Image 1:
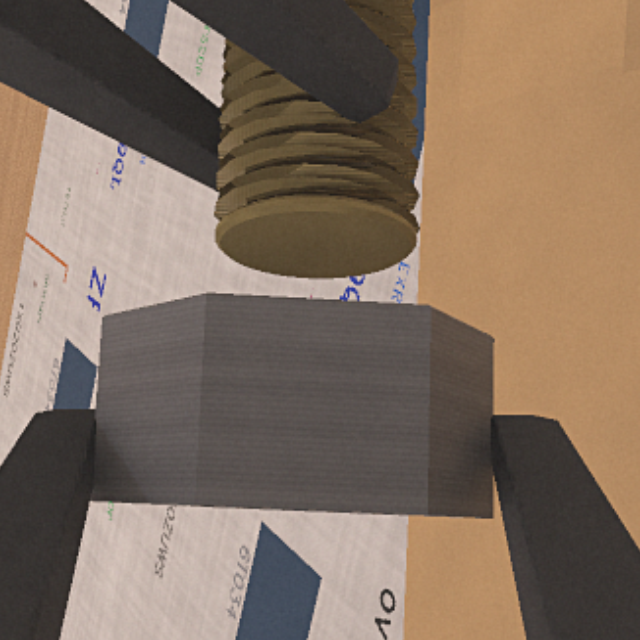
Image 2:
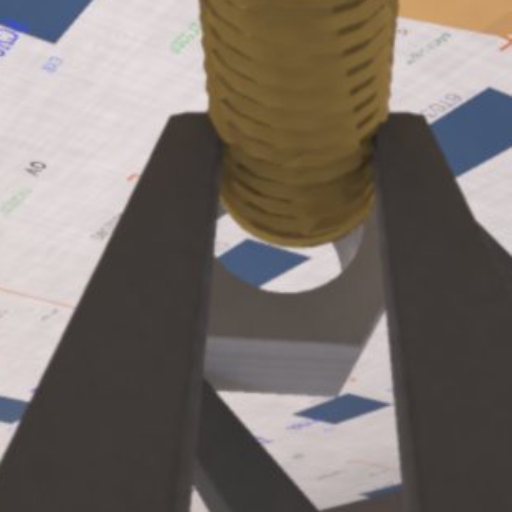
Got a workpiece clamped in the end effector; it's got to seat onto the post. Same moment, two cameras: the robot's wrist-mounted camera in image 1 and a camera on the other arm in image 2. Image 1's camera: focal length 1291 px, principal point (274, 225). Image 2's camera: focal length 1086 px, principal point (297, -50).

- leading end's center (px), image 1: (300, 325)
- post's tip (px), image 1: (315, 247)
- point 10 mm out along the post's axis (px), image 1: (313, 331)
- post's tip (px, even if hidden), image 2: (298, 178)
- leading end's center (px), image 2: (283, 213)
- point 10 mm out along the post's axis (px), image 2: (298, 216)
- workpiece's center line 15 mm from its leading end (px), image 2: (271, 257)
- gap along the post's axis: 8.8 mm
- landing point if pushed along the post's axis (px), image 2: (282, 179)
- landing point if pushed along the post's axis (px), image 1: (302, 252)

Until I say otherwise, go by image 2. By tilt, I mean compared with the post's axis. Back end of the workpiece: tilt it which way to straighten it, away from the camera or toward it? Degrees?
Toward the camera, 5°

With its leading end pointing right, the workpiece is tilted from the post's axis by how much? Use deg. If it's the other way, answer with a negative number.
8

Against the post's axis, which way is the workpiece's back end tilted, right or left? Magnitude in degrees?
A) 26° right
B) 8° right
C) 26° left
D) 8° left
D
